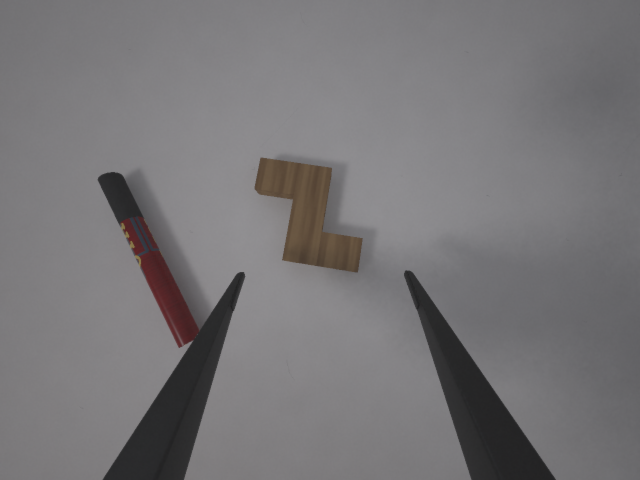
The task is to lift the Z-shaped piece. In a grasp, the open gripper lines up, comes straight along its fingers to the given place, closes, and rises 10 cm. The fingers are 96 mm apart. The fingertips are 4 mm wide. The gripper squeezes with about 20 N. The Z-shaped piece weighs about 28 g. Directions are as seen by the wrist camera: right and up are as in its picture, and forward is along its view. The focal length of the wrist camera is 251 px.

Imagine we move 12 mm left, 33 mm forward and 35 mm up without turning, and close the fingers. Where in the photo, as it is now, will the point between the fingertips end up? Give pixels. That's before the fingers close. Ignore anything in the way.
(306, 220)

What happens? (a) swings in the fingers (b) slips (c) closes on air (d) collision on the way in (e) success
e
